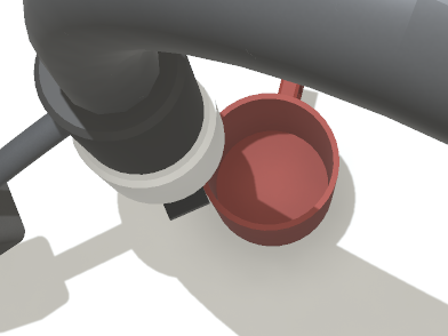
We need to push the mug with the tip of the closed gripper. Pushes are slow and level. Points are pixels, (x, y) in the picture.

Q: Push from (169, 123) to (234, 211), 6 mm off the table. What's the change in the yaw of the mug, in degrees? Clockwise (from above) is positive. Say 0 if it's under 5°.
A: -31
